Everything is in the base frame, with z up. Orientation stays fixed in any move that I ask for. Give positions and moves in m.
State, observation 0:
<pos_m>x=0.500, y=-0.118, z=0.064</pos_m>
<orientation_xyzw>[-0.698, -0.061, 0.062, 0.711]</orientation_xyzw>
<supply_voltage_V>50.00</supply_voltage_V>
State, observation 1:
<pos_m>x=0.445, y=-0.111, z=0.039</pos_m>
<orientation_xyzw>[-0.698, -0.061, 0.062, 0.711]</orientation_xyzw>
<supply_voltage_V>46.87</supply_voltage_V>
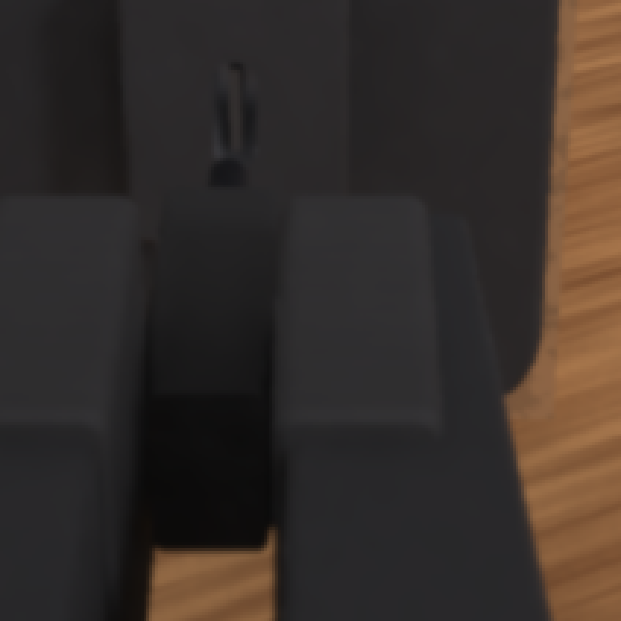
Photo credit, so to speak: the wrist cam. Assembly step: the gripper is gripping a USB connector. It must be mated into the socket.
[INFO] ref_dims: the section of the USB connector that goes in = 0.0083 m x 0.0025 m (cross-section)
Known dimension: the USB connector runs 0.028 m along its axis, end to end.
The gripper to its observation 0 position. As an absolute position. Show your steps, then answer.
Now at x=0.445, y=-0.111, z=0.039
Move by x=0.055, y=-0.007, z=0.025
x: 0.445 + 0.055 = 0.500
y: -0.111 - 0.007 = -0.118
z: 0.039 + 0.025 = 0.064
Final answer: x=0.500, y=-0.118, z=0.064
